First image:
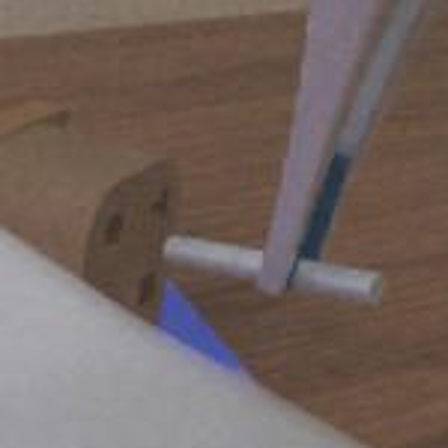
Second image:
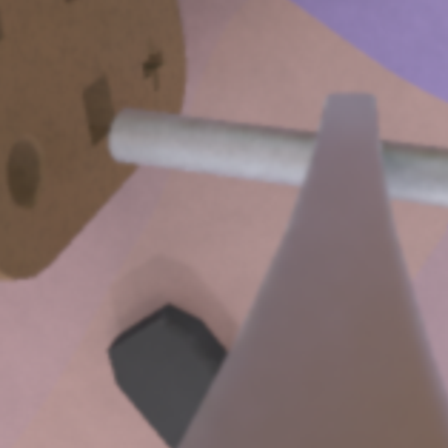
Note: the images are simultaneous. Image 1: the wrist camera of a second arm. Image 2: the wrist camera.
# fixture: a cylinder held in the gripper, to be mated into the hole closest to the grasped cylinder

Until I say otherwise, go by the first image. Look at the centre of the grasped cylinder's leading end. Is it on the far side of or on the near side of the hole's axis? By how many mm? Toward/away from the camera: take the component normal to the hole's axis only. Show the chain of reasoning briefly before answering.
The first image: tip at [171, 249], hole at [115, 231]
The second image: tip at [124, 134], hole at [27, 171]
Let g be the gap along the axis, d the offset away from the first image's camera, and s the offset downward in the first image
s ≈ -0.1 mm
In the first image it looks 11.7 mm out along the axis: 0.91 g + 0.42 d = 11.7
In the second image it looks -3.4 mm across the axis (down is positive): -1.0 d + 0.04 s = -3.4
Solving: g = 11.3 mm, d = 3.4 mm
Final answer: Far side, 3.4 mm
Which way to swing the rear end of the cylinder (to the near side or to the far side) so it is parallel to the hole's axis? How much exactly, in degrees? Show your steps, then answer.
If it were straight, the cylinder would be seen about 68° from end-on
It's seen about 58° from end-on
Its rear end leans 68 - 58 = 10° to the near side, so its tip points to the far side
Final answer: Far side, 10°
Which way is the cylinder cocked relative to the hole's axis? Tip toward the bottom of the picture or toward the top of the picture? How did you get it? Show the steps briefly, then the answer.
Tip at [171, 249]
30 mm back along its center line: [309, 276]
If it were straight, that would be at [315, 295]
The difference has a component of 16.2 px toward the top of the picture
At about 5.41 px/mm, that's 16.2 / 5.41 = 3.0 mm
Its rear end leans asin(3.0 / 30) = 6° that way, so its tip points toward the bottom of the picture
Final answer: Down
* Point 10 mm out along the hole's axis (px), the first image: [159, 245]
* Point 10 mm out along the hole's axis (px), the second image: [113, 166]
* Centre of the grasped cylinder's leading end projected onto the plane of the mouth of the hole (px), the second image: [27, 140]
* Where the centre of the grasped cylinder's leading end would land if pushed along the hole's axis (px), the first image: [122, 233]
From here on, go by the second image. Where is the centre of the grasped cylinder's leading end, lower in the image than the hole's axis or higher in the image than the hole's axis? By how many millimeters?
Higher, 3.4 mm
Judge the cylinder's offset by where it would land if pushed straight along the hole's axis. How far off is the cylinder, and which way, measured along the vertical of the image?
3.4 mm toward the top
